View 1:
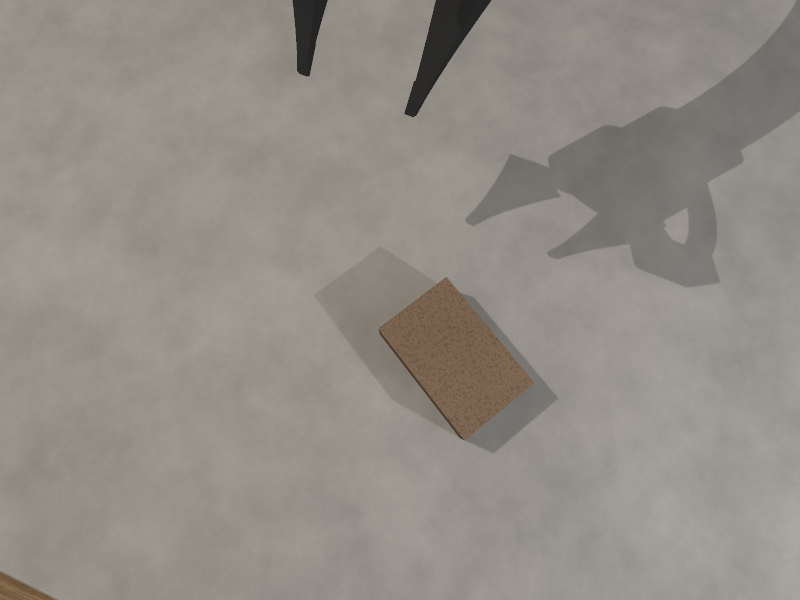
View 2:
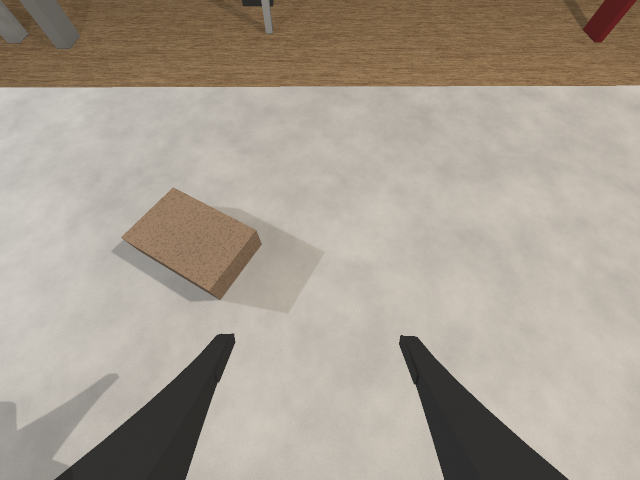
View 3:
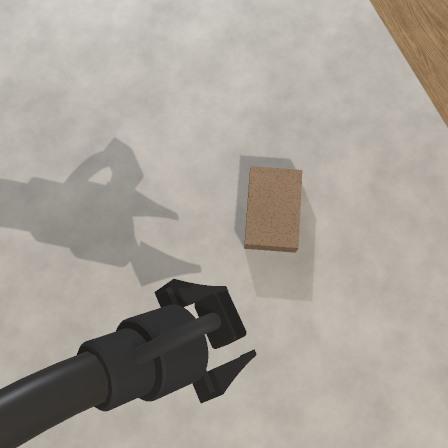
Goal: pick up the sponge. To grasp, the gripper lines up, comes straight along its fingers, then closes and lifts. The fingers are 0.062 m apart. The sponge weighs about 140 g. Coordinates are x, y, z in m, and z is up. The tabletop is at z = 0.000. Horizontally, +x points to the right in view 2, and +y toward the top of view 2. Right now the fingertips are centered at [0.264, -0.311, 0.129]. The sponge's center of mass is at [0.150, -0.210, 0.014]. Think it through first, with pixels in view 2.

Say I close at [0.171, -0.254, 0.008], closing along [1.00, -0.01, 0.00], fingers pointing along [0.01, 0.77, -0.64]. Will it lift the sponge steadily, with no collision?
Open fingertips: [175, 288] and [246, 289]
Their height above the table: 0.008 m
Way in: clear.
The fingers overlap it by 0.011 m from their tips.
They meet a corner or a slope.
That's too steep for friction to hold.
Answer: No
